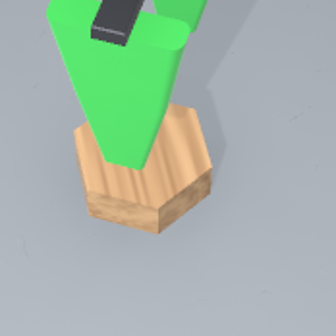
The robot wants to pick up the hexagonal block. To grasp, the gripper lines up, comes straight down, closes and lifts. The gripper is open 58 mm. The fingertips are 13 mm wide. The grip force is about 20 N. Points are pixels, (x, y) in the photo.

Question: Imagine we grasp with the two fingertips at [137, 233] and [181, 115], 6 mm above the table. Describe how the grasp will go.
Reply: It's held firmly, and lifts cleanly.
